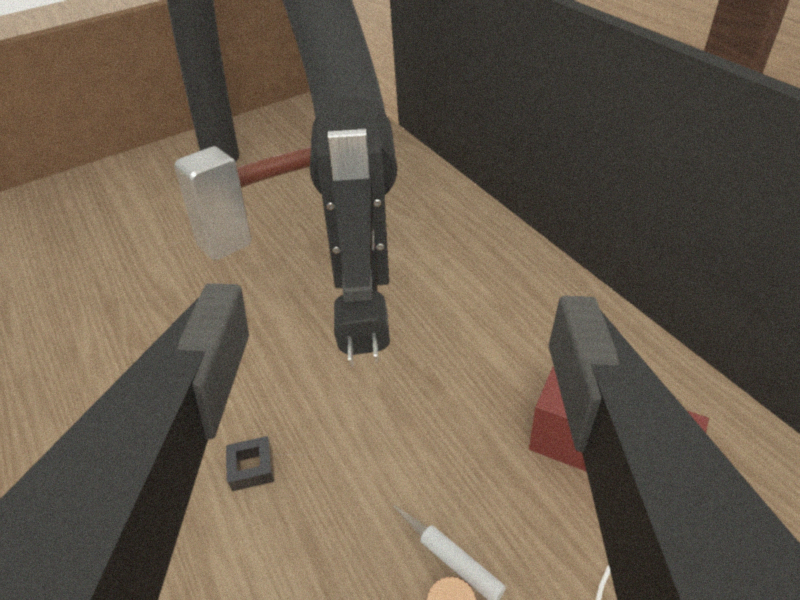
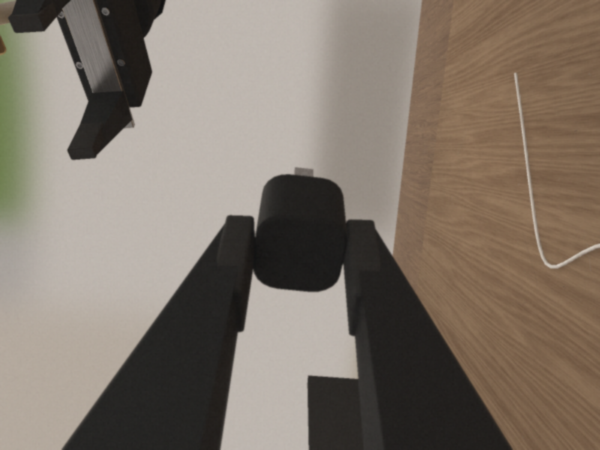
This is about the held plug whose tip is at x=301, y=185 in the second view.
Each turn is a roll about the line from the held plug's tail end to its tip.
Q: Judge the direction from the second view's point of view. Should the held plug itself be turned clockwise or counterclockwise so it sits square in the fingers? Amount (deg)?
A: 5° counterclockwise
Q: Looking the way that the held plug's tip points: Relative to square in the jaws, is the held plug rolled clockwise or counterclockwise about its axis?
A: Clockwise
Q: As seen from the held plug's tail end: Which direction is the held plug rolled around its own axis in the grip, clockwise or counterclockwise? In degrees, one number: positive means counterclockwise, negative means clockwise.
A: -5
